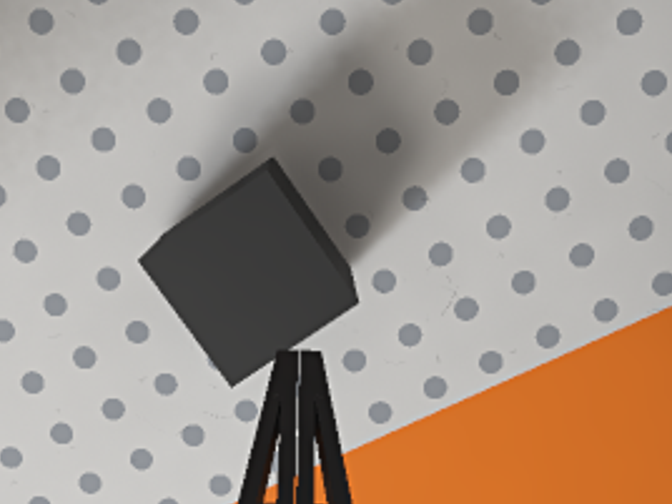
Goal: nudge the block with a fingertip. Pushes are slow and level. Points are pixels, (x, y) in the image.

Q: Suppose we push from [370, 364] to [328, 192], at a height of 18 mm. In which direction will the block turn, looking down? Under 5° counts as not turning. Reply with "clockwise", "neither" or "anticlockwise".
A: anticlockwise
